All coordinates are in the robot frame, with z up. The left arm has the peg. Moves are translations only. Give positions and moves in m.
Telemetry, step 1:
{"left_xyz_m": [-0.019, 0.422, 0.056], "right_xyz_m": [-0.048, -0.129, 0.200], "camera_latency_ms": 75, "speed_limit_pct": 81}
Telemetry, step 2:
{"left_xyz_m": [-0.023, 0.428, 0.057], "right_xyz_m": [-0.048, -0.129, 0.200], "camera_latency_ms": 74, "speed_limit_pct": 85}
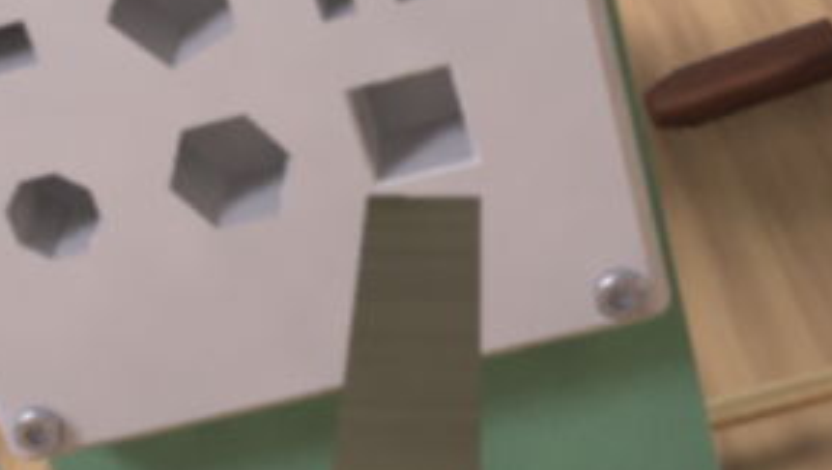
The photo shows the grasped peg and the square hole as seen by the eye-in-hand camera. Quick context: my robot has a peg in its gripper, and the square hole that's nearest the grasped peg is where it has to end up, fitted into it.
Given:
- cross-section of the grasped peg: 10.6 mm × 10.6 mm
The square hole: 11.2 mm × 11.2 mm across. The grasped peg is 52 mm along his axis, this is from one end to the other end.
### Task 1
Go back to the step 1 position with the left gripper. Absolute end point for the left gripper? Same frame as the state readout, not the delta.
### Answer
[-0.019, 0.422, 0.056]
